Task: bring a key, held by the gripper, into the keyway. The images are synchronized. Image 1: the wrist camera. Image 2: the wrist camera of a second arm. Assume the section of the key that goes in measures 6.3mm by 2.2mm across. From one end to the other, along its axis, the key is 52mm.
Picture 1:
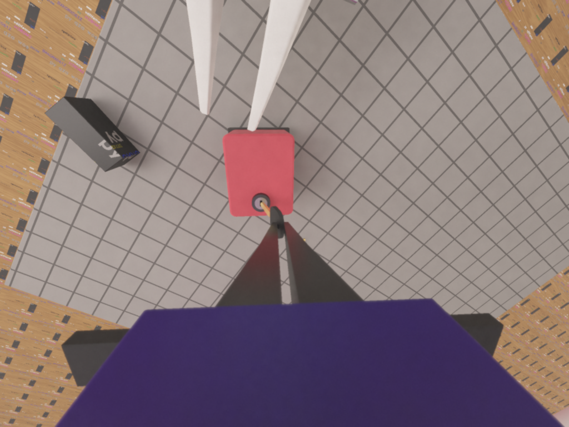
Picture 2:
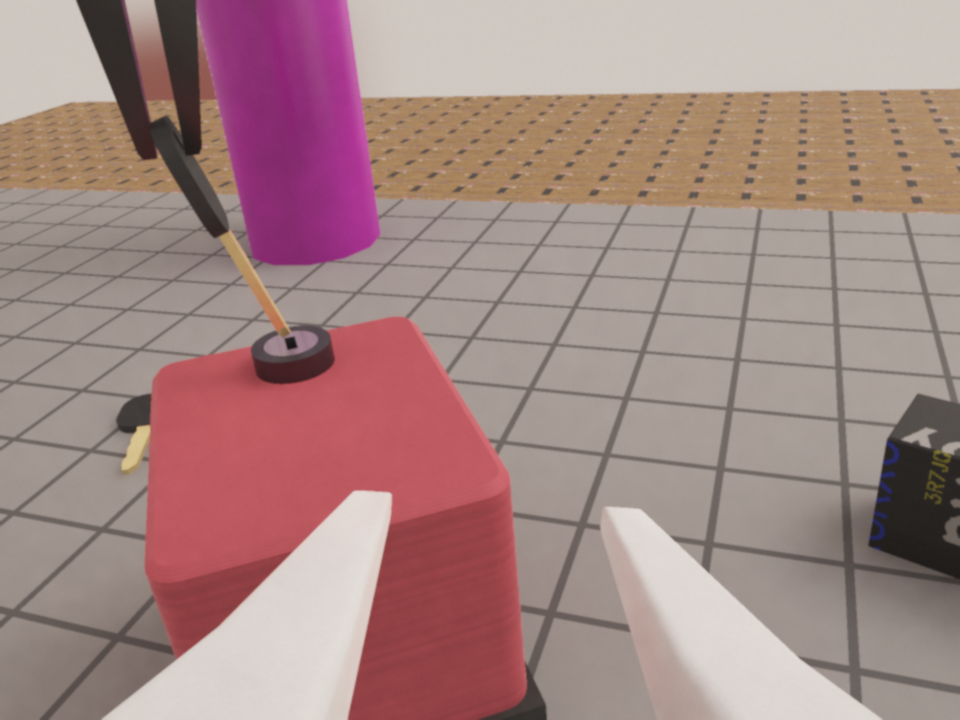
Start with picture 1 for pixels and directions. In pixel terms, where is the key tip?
(261, 204)
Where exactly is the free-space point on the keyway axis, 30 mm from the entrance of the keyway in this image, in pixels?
(261, 216)
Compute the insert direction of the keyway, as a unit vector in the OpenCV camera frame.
[-0.10, -0.41, 0.91]
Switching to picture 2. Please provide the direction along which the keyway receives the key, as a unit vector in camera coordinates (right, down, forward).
[0.08, 0.88, 0.48]
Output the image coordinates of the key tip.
(286, 334)
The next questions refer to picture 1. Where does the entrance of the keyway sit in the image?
(261, 203)
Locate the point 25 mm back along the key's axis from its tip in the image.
(270, 214)
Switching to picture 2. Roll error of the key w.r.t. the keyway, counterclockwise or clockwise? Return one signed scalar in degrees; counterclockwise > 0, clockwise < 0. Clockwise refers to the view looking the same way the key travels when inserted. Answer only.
0.0
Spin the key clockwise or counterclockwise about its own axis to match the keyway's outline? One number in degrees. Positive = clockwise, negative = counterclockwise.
0.0
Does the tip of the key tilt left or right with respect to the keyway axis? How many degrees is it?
right, 17.3°
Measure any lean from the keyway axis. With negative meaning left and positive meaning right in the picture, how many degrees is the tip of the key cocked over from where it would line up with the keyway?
17.3°
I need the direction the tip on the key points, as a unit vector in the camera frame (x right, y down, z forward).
[0.37, 0.78, 0.50]
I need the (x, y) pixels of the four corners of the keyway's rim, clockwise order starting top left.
(284, 338), (294, 336), (298, 348), (287, 350)
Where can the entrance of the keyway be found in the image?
(291, 343)
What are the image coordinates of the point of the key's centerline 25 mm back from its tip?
(228, 239)
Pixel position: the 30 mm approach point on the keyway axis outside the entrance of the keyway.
(264, 217)
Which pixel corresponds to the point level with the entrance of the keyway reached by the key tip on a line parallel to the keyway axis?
(288, 344)
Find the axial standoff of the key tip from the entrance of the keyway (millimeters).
2.6 mm
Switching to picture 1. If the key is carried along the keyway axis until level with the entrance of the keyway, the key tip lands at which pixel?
(261, 203)
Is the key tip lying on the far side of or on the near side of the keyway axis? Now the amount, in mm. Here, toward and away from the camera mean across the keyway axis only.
near side, 0.4 mm
